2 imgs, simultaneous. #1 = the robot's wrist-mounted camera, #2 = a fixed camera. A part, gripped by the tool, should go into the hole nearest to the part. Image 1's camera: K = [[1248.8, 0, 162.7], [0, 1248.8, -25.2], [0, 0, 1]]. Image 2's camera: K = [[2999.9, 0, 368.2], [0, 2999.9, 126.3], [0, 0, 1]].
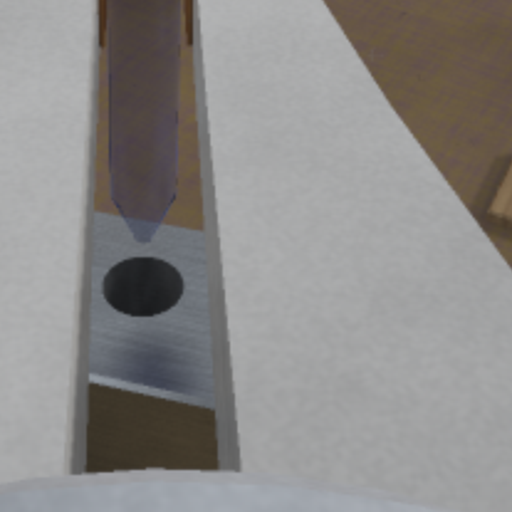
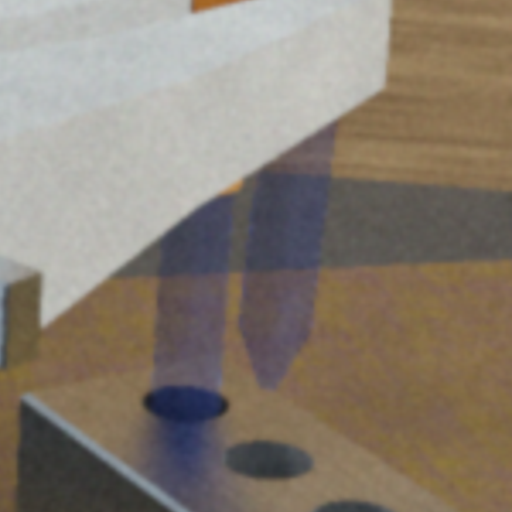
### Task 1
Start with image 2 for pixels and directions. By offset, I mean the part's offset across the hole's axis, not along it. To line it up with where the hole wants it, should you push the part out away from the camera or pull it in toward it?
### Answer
Push out

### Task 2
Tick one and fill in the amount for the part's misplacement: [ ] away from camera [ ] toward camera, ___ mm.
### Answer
Toward camera, 1.4 mm

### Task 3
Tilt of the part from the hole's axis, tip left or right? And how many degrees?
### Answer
left, 2°

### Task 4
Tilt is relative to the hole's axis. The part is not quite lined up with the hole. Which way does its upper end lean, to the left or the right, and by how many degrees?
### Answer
To the right, 2°

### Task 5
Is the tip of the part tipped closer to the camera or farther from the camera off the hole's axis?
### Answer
closer

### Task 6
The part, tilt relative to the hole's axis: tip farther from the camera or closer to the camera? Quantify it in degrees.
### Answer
closer, 2°
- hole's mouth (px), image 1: (142, 286)
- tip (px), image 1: (143, 237)
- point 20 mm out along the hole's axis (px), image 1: (141, 196)
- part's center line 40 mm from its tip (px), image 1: (143, 28)
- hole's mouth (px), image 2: (267, 460)
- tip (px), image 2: (267, 387)
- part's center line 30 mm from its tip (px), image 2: (290, 197)
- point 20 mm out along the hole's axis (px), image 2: (276, 337)
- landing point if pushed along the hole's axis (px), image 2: (262, 463)
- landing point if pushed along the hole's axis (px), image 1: (144, 292)
